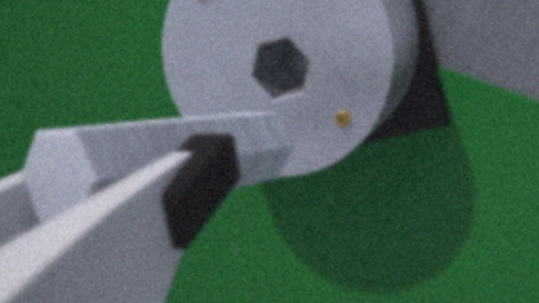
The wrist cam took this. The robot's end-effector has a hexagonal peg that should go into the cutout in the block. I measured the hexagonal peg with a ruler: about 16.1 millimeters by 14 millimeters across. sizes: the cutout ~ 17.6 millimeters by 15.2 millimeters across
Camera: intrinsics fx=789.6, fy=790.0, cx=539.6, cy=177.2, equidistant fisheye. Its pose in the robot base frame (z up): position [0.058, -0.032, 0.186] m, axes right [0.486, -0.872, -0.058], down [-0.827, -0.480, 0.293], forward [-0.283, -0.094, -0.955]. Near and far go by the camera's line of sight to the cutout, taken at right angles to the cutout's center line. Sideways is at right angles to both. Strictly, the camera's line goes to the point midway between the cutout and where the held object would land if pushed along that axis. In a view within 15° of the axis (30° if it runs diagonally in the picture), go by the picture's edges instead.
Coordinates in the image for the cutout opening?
(279, 69)

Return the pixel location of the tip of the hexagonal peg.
(262, 144)

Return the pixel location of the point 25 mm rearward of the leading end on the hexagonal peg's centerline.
(202, 154)

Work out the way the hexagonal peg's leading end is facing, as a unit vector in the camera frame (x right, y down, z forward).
[0.14, -0.11, 0.98]

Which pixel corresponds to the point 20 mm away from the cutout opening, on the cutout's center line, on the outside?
(249, 82)

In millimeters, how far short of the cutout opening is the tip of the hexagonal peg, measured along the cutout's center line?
41.7 mm

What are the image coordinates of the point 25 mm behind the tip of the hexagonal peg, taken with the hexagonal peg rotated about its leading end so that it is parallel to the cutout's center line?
(213, 178)

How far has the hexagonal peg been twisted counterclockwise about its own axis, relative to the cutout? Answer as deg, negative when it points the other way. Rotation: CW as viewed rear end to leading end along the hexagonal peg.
-13

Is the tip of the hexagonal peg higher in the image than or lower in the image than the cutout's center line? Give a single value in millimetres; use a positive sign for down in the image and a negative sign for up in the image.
14.1

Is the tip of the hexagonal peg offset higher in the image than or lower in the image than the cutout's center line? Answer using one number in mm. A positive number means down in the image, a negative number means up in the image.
14.1

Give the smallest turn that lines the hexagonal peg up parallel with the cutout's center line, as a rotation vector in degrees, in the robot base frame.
[9, -7, 0]

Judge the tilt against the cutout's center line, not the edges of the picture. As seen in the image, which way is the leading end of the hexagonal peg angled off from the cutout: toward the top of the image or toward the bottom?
bottom

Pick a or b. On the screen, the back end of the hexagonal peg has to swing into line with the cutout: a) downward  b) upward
a

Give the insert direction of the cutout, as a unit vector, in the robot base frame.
[0.00, 0.00, -1.00]

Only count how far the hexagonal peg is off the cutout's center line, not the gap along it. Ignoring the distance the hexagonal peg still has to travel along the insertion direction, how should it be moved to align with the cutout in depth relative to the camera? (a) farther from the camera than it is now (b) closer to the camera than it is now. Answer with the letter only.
a

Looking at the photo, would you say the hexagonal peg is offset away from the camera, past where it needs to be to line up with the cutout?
No

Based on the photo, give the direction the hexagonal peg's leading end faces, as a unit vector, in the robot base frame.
[-0.12, -0.16, -0.98]

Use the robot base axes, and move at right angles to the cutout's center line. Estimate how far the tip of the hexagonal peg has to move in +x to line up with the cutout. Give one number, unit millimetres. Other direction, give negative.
2.9
